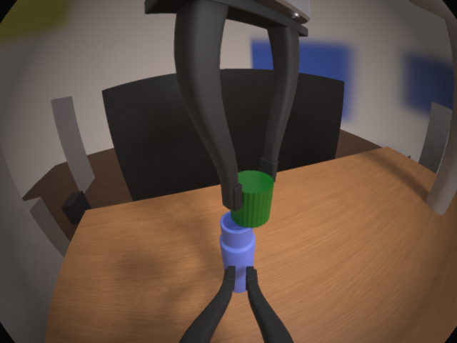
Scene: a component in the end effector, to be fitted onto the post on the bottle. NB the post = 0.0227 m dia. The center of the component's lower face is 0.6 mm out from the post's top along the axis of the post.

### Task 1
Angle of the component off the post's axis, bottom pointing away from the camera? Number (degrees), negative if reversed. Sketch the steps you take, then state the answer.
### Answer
Bottom at [250, 214]
20 mm back along its center line: [251, 190]
If it were straight, that would be at [250, 190]
The difference has a component of 0.5 px farther from the camera
At about 0.92 px/mm, that's 0.5 / 0.92 = 0.5 mm
Its upper end leans asin(0.5 / 20) = 1° that way, so its bottom points closer to the camera
=> -1
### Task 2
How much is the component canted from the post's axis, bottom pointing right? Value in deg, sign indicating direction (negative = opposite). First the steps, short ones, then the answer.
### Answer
Bottom at [250, 214]
20 mm back along its center line: [251, 190]
If it were straight, that would be at [250, 190]
The difference has a component of 0.8 px right
At about 1.59 px/mm, that's 0.8 / 1.59 = 0.5 mm
Its upper end leans asin(0.5 / 20) = 1° that way, so its bottom points left
=> -1
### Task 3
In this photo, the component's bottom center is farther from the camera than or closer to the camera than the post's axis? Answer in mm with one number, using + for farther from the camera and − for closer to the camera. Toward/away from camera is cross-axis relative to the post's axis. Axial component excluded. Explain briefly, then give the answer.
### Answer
Bottom at [250, 214], post at [236, 220]
Gap along the axis ≈ 0.6 mm
Pushed straight on, it lands at [250, 214]
Its miss has a component of 5.4 px farther from the camera
Scale that way ≈ 1.01 px/mm
Offset = 5.4 / 1.01 = 5.3 mm
=> +5.3
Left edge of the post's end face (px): [220, 220]
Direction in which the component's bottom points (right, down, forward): [0.03, 0.88, 0.47]
